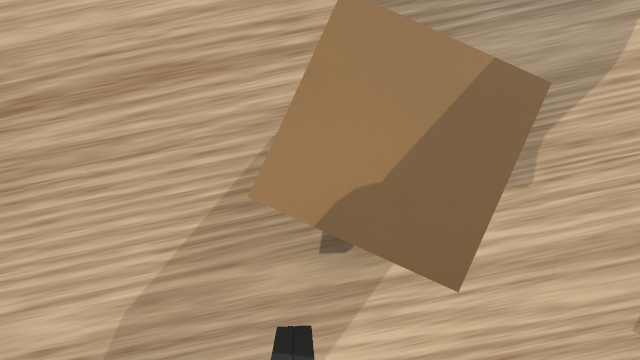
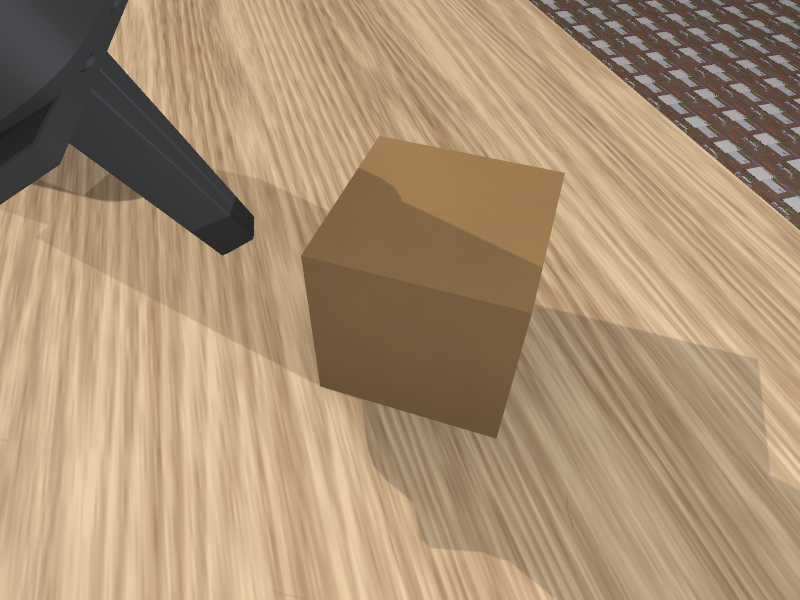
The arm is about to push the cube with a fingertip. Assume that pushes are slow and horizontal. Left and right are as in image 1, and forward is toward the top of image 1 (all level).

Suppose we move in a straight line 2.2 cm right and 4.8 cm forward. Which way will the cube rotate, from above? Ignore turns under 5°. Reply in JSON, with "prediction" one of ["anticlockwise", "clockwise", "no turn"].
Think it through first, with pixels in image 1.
The push goes from [295, 336] to [359, 193].
In image 1, it goes mostly up.
The center of mass is at [380, 150].
The push's line passes through the center of mass.
Pushing up, through the center of mass, slides it with almost no turn.
Answer: {"prediction": "no turn"}

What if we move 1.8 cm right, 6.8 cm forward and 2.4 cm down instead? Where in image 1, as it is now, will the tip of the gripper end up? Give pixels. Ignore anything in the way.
[344, 144]
